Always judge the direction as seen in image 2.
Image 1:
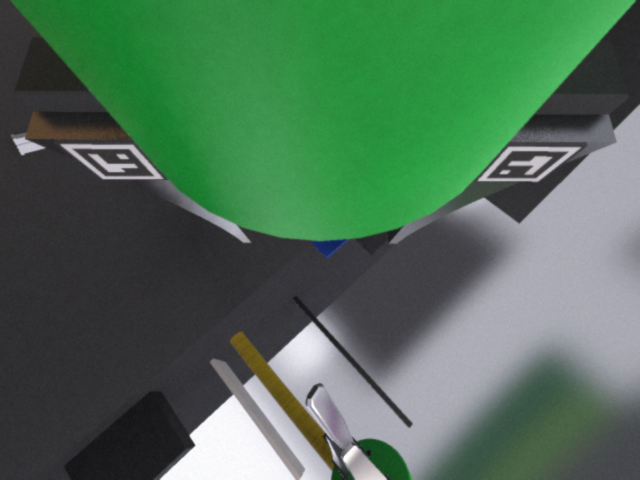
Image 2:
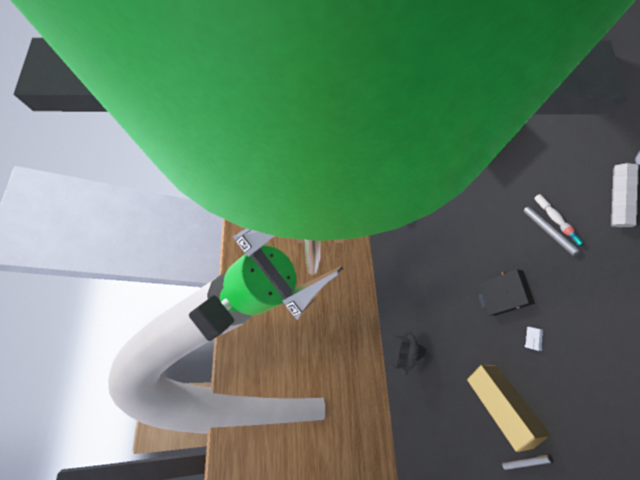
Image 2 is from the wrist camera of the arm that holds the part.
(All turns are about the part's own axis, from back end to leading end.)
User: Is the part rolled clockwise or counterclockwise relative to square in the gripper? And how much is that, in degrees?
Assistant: 15° clockwise
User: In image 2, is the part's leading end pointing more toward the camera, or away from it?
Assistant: Away
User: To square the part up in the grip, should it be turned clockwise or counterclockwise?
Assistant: Counterclockwise
